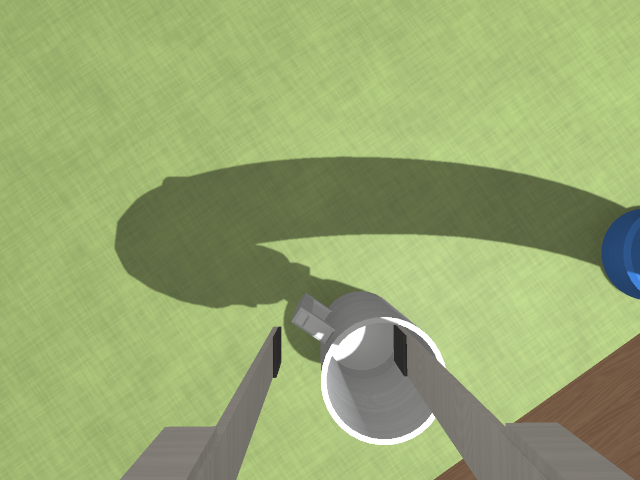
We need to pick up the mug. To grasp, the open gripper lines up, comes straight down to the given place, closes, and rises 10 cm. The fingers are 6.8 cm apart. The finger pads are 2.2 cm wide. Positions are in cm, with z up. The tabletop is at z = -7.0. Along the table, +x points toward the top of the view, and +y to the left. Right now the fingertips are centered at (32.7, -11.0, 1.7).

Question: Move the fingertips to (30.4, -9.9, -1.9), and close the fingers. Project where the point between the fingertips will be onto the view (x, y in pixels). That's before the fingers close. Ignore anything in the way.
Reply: (320, 354)

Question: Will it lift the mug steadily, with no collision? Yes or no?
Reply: Yes

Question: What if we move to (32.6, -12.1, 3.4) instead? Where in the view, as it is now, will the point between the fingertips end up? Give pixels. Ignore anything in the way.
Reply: (360, 358)

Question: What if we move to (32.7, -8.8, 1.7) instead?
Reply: (302, 343)
